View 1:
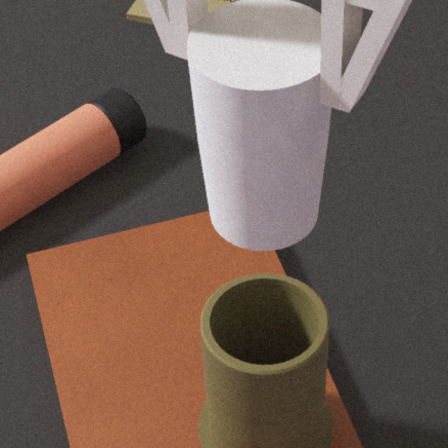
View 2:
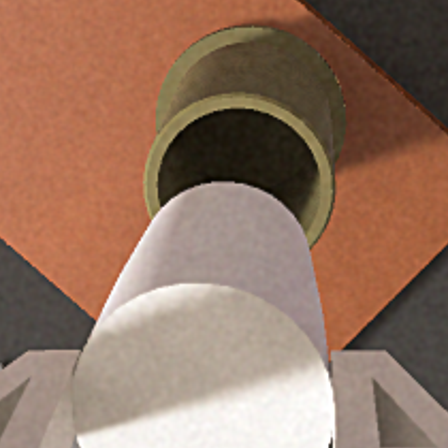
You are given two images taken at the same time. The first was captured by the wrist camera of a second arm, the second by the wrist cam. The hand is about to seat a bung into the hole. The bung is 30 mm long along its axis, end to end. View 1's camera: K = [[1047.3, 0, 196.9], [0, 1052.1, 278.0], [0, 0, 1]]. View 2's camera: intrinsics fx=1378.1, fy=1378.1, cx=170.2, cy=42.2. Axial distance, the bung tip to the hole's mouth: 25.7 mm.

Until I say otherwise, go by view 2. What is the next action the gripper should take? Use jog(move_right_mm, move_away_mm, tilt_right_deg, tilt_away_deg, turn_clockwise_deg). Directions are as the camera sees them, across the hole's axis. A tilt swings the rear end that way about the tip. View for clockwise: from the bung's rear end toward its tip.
jog(0.0, 0.2, 0, 0, 0)
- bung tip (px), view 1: (264, 210)
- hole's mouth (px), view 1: (264, 320)
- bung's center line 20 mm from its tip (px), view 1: (262, 106)
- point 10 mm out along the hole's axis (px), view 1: (264, 281)
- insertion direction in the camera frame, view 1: [0.06, 0.65, 0.75]
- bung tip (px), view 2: (225, 264)
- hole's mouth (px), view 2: (238, 187)
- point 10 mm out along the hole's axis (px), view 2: (234, 215)
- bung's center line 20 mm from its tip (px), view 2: (211, 350)
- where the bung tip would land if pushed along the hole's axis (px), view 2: (238, 186)
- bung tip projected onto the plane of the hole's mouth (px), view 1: (265, 319)
